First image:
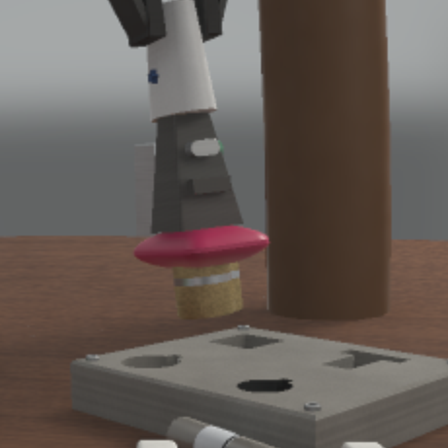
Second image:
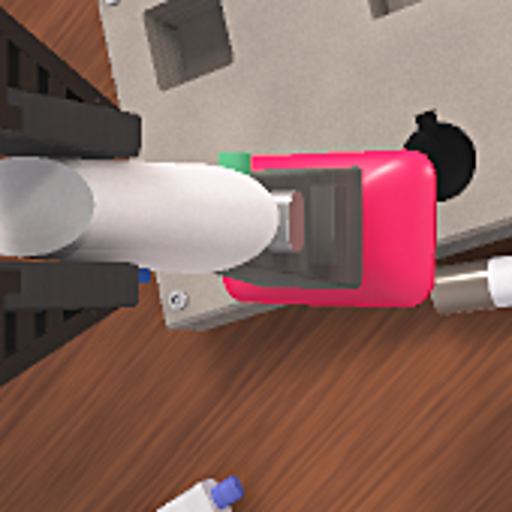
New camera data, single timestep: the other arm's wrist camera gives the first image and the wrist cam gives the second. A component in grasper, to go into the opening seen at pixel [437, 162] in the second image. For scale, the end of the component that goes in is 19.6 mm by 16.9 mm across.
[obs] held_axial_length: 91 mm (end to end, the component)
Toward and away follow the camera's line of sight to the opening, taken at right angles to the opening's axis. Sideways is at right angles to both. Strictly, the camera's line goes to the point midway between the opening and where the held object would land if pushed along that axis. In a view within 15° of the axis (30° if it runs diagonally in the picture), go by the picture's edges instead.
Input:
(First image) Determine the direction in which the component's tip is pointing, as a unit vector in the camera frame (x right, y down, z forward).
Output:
[0.12, 0.99, 0.12]

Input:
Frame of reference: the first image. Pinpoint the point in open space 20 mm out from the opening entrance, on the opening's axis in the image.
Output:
(264, 320)

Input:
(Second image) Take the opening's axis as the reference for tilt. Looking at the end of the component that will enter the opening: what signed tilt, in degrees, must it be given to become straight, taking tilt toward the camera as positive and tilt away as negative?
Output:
-4°

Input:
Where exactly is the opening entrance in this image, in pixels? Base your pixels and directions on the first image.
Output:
(264, 385)

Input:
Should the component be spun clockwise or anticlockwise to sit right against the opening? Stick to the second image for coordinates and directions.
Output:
anticlockwise

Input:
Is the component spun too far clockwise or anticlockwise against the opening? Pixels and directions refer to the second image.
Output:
clockwise

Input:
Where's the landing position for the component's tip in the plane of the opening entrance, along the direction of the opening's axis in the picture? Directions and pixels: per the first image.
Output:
(207, 390)

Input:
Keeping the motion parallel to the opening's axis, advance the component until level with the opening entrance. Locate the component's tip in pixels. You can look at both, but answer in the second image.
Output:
(415, 243)

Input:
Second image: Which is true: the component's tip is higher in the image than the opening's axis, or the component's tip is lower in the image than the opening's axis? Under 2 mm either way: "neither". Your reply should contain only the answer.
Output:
lower

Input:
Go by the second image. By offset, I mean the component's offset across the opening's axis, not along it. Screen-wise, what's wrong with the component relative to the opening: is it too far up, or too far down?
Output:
It's too far down on the screen.

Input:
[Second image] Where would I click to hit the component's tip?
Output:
(376, 233)

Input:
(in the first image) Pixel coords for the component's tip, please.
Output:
(206, 314)

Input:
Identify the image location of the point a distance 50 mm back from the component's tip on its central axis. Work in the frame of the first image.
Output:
(186, 143)

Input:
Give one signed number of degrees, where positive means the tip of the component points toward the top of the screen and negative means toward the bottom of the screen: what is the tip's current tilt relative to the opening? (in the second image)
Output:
5

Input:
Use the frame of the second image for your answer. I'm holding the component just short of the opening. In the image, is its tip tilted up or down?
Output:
Up

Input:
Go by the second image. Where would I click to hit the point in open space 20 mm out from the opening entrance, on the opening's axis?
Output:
(405, 145)

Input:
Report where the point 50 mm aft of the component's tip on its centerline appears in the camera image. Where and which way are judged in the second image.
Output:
(224, 221)

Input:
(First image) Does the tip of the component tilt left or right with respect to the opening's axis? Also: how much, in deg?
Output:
right, 6°

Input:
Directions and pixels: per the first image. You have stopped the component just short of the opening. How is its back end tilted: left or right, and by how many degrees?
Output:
Left, 6°

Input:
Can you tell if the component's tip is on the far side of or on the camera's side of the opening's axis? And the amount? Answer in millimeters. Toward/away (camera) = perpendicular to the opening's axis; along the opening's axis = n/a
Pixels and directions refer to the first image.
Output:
camera's side, 5 mm

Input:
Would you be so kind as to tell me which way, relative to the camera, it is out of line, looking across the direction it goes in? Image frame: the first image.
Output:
Toward the camera
